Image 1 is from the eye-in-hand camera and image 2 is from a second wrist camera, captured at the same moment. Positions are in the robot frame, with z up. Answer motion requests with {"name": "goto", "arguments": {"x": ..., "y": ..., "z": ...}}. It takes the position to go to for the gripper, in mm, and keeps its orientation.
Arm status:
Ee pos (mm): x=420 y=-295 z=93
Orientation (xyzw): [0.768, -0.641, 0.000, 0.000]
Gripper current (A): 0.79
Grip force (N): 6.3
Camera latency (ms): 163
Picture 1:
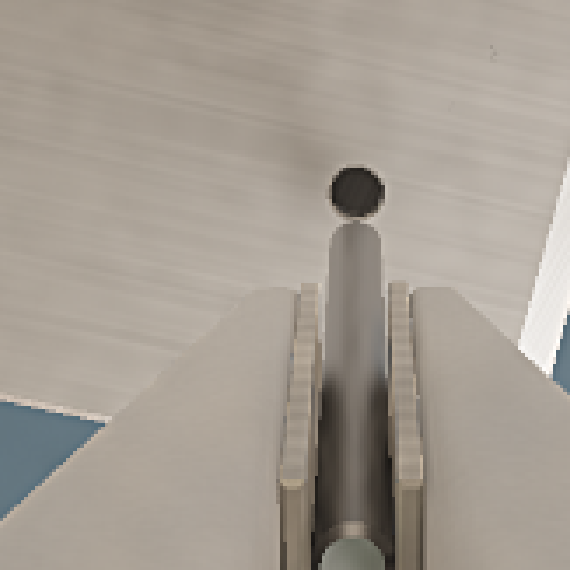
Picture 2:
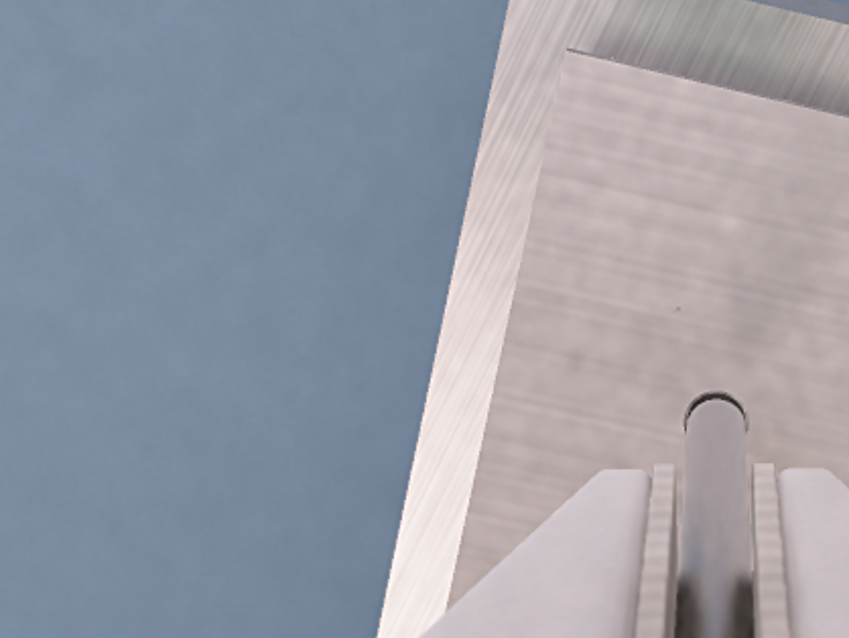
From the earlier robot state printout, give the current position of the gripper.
x=420 y=-295 z=93

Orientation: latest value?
[0.768, -0.641, 0.000, 0.000]

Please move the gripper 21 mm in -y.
{"name": "goto", "arguments": {"x": 420, "y": -316, "z": 93}}
